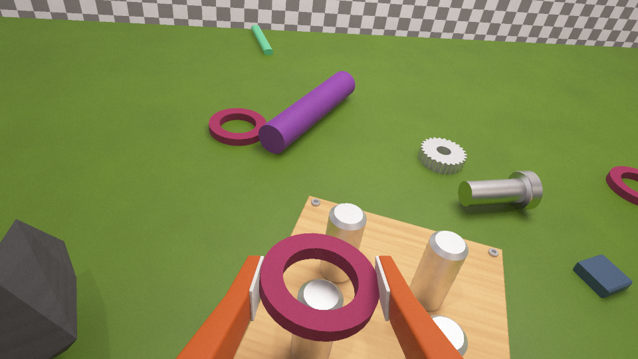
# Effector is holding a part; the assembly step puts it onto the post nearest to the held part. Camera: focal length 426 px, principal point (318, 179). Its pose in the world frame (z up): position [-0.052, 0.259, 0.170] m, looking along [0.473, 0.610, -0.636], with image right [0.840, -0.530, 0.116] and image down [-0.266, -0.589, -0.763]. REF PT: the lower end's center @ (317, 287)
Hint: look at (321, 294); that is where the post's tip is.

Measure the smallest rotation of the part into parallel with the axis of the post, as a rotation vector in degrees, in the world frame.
[0, -5, 0]
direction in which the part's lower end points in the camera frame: [-0.19, 0.78, 0.60]
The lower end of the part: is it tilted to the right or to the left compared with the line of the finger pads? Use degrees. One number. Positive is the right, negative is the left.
-11
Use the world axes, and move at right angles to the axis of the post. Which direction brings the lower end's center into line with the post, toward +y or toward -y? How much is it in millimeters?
+y, 2.5 mm
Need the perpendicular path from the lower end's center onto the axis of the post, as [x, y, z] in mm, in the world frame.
[4.4, 2.5, 0.0]
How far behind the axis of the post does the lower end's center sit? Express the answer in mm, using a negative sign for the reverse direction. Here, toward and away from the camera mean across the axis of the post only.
-4.8
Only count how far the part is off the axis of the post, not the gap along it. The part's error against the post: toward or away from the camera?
Toward
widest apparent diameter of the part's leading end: 119 px
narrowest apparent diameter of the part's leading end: 94 px
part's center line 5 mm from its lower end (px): (320, 278)
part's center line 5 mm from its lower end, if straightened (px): (319, 278)
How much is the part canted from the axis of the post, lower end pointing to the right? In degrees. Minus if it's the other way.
-4
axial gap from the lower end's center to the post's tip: 9.9 mm
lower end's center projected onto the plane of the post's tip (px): (314, 304)
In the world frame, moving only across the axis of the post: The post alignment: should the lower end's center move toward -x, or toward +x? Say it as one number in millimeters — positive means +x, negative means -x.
4.4
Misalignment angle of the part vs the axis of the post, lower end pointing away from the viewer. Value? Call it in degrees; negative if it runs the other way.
-3
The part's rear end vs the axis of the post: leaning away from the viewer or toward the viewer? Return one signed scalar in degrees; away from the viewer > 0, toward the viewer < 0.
3
